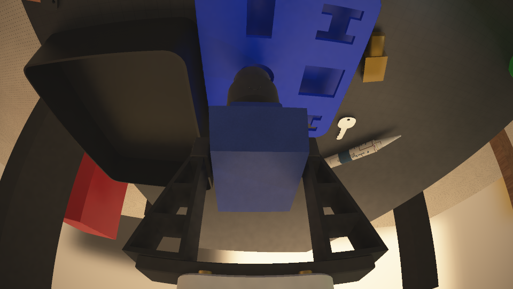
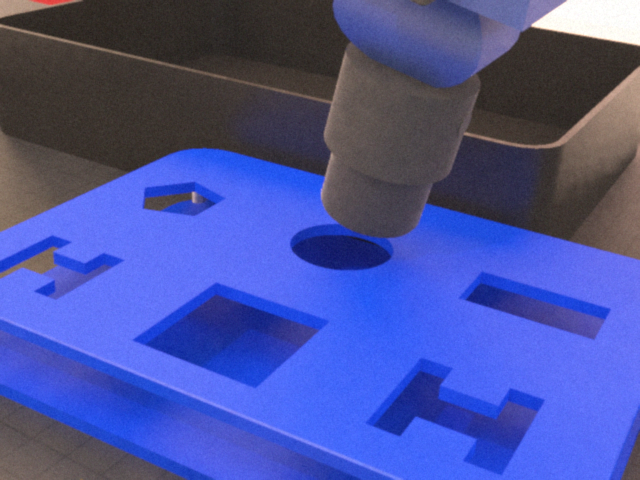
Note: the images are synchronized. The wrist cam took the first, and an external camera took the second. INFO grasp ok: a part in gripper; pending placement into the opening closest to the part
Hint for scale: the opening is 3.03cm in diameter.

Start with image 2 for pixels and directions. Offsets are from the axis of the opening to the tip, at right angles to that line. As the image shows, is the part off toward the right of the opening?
Yes
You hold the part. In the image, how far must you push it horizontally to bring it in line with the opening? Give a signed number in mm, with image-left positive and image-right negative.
+7 mm
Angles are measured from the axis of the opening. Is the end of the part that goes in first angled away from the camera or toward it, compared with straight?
away
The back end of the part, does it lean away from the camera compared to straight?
No
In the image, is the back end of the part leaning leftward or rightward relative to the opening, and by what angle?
Rightward, 10°
